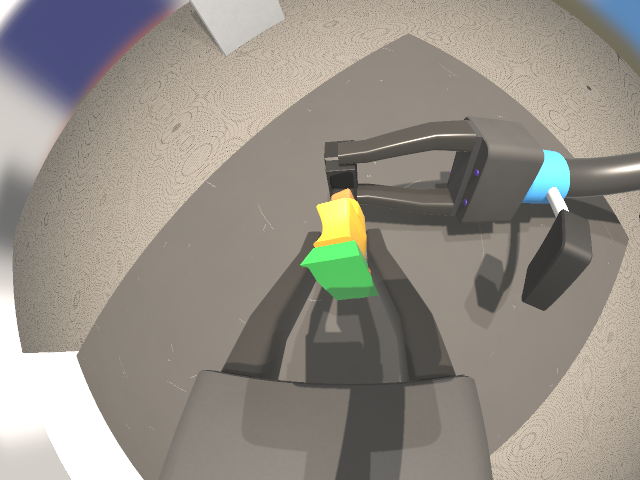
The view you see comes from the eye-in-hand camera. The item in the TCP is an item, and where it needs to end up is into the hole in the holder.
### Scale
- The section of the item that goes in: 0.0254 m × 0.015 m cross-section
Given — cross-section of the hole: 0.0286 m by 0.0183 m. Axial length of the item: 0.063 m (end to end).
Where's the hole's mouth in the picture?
(342, 185)

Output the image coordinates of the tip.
(345, 201)

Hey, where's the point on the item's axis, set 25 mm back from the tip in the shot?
(345, 229)

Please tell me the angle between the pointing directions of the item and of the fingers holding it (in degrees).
23.2 degrees

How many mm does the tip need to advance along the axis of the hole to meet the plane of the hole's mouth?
19 mm

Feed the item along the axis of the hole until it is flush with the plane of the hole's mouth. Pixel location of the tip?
(344, 183)

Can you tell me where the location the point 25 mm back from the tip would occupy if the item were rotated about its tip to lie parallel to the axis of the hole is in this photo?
(345, 229)

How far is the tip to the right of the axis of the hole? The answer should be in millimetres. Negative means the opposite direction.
2

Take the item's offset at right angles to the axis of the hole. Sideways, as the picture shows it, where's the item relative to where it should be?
Too far right

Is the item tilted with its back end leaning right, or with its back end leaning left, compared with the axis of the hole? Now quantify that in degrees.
0.0 degrees

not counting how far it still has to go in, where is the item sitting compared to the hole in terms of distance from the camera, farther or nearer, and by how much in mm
nearer, 2 mm

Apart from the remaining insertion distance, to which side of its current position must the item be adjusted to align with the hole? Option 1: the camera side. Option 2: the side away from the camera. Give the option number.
2

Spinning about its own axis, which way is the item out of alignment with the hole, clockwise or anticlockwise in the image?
It's out anticlockwise.

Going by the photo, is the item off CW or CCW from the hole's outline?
It's off 14.4° CCW.

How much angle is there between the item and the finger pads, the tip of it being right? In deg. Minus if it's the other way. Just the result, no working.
0.0

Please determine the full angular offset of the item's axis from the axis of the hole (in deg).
0.0 degrees
